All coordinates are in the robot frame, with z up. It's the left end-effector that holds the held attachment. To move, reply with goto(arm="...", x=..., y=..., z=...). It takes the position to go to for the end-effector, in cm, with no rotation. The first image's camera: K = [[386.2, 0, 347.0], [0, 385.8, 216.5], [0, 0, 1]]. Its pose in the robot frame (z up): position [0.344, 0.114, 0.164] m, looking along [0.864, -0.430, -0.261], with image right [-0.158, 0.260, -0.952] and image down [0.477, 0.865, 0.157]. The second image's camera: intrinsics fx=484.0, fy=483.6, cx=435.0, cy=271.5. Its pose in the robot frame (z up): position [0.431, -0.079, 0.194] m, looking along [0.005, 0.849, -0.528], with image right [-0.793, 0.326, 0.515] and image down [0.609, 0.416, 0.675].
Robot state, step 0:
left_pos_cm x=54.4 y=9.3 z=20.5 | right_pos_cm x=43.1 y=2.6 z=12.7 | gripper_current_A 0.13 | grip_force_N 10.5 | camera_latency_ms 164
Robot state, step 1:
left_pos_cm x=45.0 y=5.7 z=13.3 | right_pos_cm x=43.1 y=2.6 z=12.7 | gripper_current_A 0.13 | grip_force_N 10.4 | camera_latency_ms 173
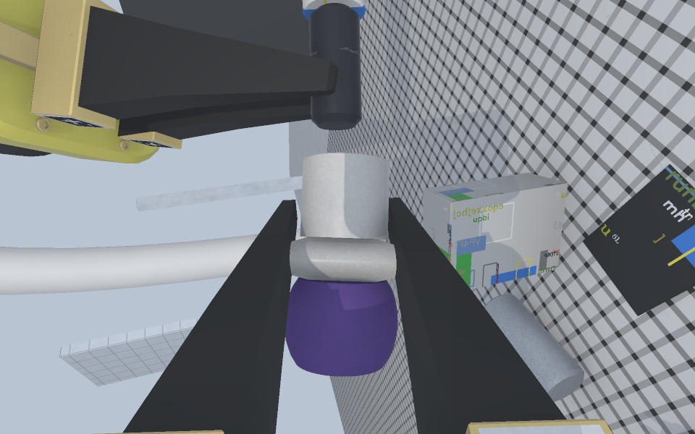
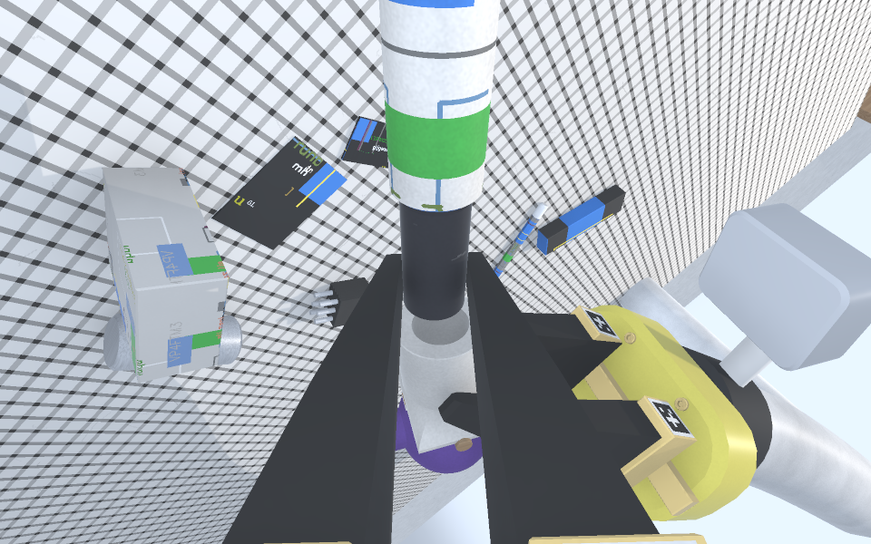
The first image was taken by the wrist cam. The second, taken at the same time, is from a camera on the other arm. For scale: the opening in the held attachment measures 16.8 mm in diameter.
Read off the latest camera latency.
173 ms

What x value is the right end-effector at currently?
43.1 cm

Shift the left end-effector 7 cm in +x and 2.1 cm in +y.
goto(arm="left", x=52.0, y=7.8, z=13.3)

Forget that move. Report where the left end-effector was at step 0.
x=54.4 y=9.3 z=20.5
